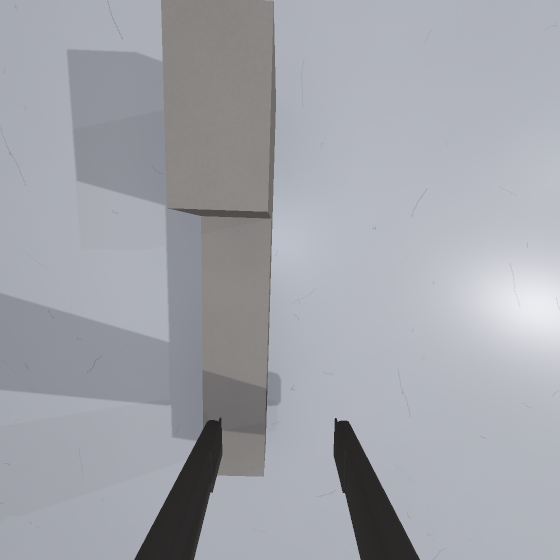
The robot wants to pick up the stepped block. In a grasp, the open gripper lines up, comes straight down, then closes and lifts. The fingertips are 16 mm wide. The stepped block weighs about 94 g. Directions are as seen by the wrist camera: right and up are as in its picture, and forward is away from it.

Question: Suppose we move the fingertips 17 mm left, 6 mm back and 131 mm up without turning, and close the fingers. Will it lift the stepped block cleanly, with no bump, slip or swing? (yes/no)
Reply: yes

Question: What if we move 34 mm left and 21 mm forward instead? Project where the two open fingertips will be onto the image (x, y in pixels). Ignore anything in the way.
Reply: (156, 410) and (250, 410)

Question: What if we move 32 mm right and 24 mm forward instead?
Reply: (301, 408) and (393, 408)

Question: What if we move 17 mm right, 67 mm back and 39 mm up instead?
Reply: (244, 421) and (538, 422)

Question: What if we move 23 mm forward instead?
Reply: (232, 408) and (324, 408)

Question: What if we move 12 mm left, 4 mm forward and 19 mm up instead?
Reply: (195, 383) and (302, 383)

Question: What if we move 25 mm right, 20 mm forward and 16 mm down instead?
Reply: (286, 447) and (380, 447)
